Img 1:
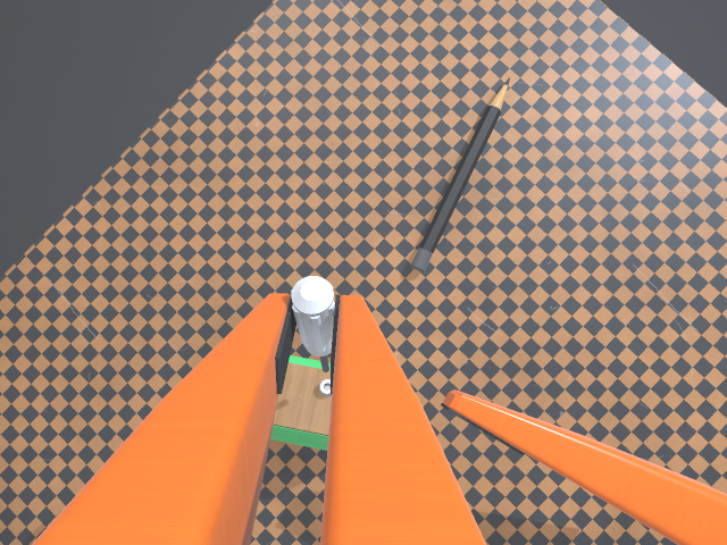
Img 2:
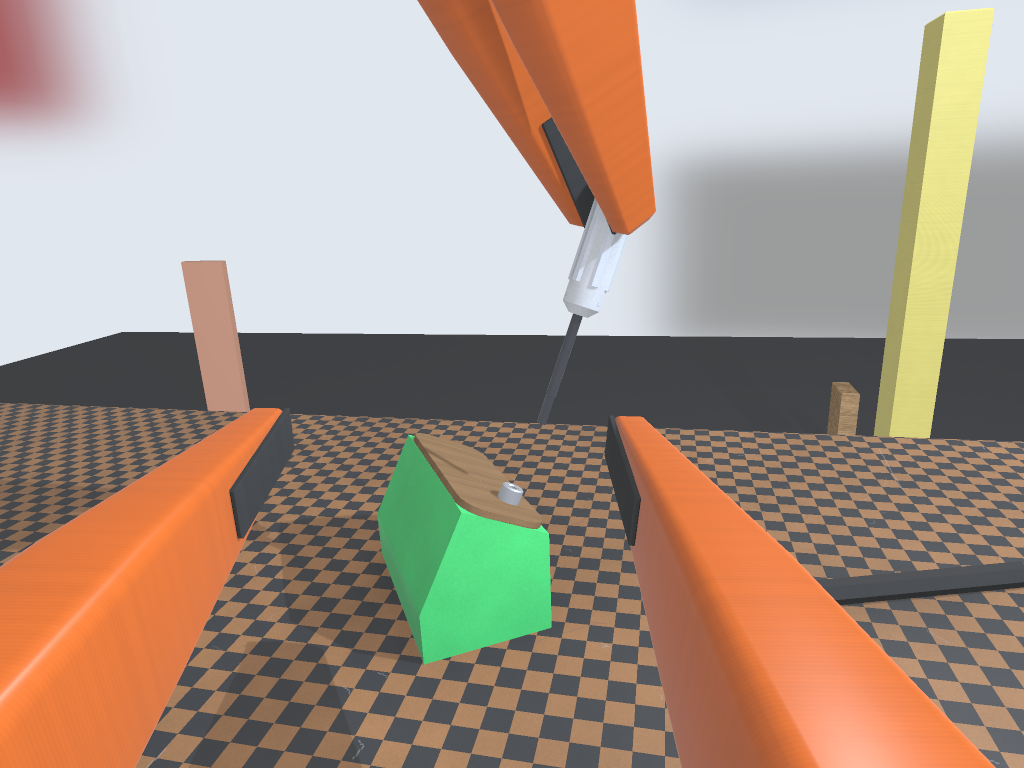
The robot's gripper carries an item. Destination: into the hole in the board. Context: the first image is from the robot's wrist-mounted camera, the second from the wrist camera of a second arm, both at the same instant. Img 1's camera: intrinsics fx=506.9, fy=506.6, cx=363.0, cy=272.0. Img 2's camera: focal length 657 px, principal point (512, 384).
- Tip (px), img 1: (325, 369)
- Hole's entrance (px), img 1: (327, 386)
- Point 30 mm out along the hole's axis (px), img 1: (325, 365)
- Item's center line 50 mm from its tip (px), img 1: (319, 332)
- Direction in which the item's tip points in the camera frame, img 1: [-0.02, 0.44, 0.90]
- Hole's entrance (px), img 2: (513, 486)
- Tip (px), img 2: (541, 423)
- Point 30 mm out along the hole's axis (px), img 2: (547, 405)
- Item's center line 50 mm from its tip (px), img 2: (590, 279)
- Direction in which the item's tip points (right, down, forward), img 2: [-0.31, 0.94, 0.14]
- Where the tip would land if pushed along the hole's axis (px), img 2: (514, 486)
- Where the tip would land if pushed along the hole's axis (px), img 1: (327, 385)

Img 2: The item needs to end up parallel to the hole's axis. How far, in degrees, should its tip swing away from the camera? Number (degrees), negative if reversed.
-2

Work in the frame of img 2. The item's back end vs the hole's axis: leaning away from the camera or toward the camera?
Toward

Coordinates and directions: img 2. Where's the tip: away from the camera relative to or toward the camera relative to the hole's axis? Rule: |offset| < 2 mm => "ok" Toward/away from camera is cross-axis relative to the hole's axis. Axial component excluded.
ok

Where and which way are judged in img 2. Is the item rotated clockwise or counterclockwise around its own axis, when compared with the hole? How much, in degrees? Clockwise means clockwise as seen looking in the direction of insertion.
Hard to tell from this view: somewhere between 5 degrees counterclockwise and 44 degrees counterclockwise. A closer look or another angle would help.

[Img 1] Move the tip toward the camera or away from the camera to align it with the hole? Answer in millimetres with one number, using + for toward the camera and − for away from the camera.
+0.5

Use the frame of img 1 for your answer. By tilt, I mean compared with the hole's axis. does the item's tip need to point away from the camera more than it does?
no

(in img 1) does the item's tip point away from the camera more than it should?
yes
